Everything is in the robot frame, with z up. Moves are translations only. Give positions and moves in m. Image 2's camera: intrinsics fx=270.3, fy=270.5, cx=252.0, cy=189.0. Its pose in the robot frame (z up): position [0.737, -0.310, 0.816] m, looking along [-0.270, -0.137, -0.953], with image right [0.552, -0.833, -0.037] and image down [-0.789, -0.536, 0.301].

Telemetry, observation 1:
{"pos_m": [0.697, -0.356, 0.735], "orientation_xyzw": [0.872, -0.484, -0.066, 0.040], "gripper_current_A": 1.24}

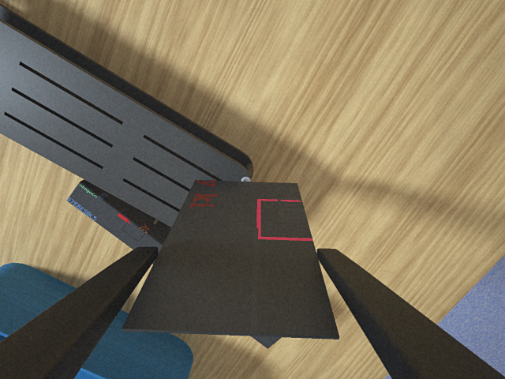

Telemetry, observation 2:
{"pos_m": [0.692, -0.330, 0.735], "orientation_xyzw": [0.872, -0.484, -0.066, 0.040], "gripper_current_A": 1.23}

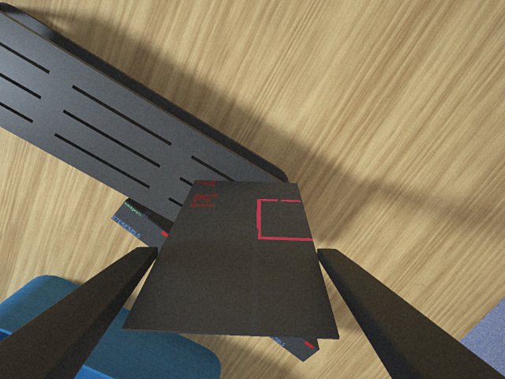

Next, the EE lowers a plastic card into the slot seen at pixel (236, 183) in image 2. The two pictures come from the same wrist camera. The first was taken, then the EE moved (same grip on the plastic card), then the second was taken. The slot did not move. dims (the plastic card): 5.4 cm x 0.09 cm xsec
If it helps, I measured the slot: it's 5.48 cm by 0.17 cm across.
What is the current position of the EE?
[0.692, -0.330, 0.735]
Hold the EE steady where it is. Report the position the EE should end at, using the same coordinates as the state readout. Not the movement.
[0.692, -0.330, 0.735]
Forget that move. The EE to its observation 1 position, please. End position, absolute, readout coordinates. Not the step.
[0.697, -0.356, 0.735]
